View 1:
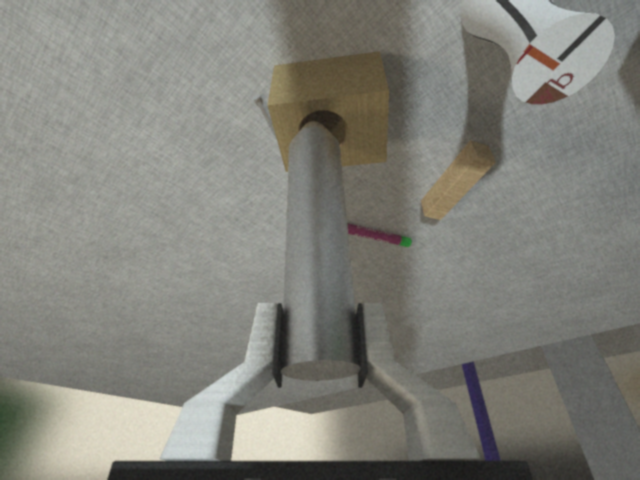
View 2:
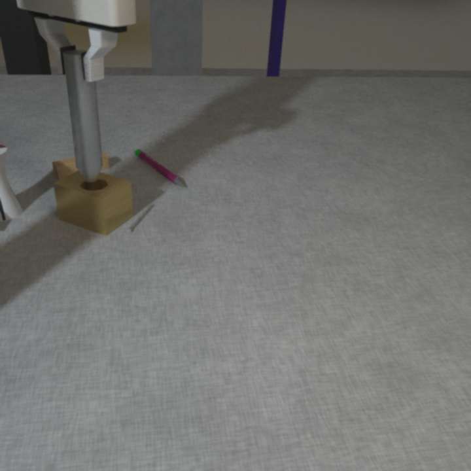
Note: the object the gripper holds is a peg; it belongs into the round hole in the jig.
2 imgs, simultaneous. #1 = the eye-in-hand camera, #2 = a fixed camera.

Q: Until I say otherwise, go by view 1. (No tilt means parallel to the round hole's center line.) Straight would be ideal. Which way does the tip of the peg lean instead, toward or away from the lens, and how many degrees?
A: Toward the lens, 2°

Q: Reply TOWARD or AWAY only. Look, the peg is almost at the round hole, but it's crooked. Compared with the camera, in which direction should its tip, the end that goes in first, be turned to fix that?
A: AWAY

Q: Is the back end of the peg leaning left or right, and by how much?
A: Right, 2°

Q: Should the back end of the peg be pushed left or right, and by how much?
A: Left, 2°

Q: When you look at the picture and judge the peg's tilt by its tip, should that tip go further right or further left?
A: The tip should go further right.

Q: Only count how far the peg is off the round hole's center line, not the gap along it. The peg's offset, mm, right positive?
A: -5.1 mm

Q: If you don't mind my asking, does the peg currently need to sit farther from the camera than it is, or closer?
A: farther

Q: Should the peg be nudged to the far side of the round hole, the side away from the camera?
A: Yes

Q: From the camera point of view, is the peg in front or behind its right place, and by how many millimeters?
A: In front, 7.7 mm
